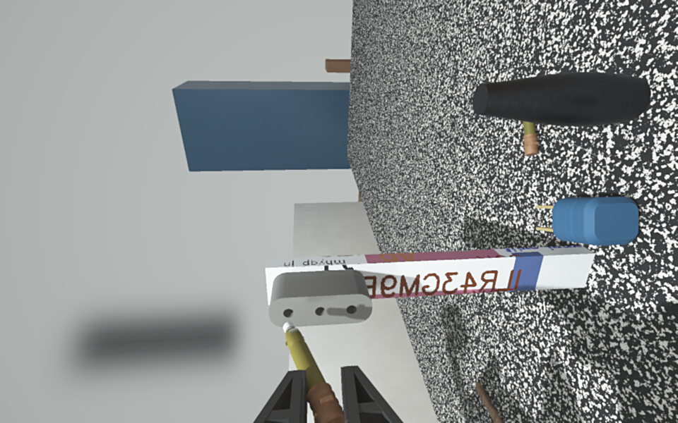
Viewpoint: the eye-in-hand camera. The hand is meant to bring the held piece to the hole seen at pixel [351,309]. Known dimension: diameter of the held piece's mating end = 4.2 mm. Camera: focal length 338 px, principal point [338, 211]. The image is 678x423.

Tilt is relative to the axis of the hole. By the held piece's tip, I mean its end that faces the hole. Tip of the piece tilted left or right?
Left
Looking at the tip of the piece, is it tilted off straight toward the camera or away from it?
Away
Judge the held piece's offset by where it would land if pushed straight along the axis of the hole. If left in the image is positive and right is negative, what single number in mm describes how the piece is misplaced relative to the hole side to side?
+28.0 mm
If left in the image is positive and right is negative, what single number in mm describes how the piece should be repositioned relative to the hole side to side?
-28.0 mm
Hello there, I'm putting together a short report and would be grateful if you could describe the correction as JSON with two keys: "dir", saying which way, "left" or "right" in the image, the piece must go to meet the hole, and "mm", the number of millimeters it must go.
{"dir": "right", "mm": 28.0}
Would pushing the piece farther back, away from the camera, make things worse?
No
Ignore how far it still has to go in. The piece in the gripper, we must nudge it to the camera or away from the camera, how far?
Away from the camera, 5.1 mm.
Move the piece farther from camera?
Yes
